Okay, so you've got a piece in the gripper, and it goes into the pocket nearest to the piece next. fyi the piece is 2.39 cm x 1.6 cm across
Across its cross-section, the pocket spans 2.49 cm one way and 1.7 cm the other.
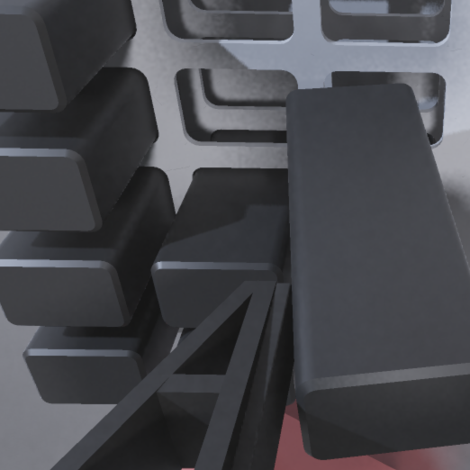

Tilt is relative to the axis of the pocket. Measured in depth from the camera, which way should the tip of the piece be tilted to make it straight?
Away from the camera
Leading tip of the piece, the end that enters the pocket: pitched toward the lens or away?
Toward the lens
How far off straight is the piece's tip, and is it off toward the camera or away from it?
5°, toward the camera
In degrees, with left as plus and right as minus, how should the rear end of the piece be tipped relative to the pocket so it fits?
+8°
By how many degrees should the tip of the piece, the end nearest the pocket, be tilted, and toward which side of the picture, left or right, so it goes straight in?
8° to the right
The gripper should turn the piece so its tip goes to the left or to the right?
So the tip goes to the right.
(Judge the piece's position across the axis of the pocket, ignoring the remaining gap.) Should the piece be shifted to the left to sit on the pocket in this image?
No
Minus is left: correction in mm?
6.6 mm
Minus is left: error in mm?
-6.6 mm
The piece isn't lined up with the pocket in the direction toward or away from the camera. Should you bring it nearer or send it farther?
Farther
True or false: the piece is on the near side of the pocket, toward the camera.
True
